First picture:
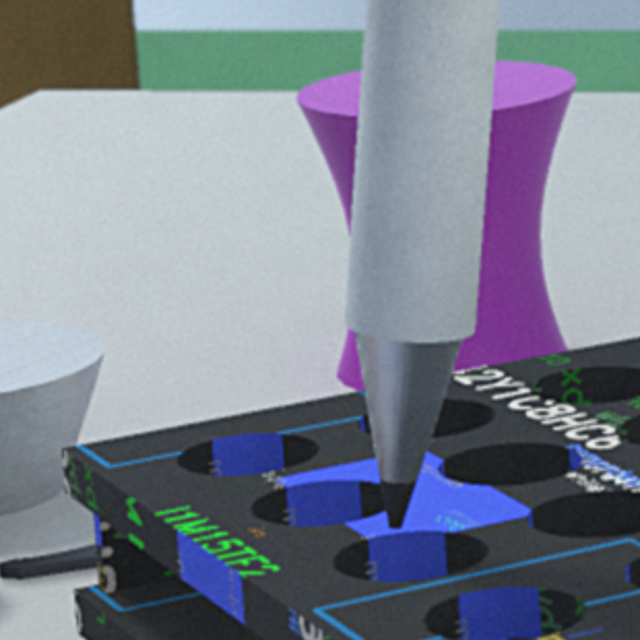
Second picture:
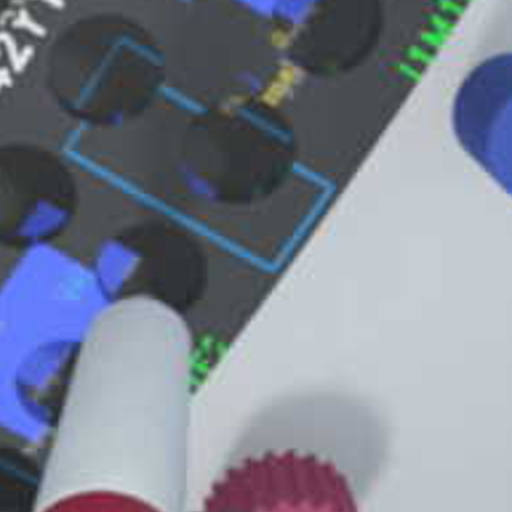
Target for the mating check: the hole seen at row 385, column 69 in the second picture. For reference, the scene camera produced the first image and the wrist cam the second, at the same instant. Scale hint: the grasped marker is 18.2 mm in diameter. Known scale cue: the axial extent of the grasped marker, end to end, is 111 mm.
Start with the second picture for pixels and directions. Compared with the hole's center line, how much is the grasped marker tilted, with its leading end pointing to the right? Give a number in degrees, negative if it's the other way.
5
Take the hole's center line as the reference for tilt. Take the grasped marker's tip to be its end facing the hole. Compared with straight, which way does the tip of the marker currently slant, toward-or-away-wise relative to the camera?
Away from the camera
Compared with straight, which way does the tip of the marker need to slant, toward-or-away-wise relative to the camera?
Toward the camera
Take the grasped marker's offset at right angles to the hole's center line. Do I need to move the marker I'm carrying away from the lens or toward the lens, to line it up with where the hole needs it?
I need to move it away from the lens.
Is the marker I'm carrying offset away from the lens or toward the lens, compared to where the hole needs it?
It's offset toward the lens.
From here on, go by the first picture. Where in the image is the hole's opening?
[325, 502]
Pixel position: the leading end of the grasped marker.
[395, 527]
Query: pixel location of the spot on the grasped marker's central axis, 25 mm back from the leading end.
[407, 355]
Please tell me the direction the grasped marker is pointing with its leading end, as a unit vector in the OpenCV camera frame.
[-0.09, 0.98, 0.16]
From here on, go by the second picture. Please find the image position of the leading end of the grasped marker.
[145, 295]
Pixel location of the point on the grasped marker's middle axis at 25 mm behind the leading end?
[138, 339]
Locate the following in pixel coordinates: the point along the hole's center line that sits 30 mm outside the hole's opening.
[65, 461]
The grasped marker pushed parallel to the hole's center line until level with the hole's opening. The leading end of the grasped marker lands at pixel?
[144, 288]
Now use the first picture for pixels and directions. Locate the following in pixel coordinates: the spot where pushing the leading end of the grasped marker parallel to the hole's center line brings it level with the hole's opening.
[396, 549]
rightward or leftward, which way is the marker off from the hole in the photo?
rightward
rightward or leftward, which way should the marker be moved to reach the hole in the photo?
leftward
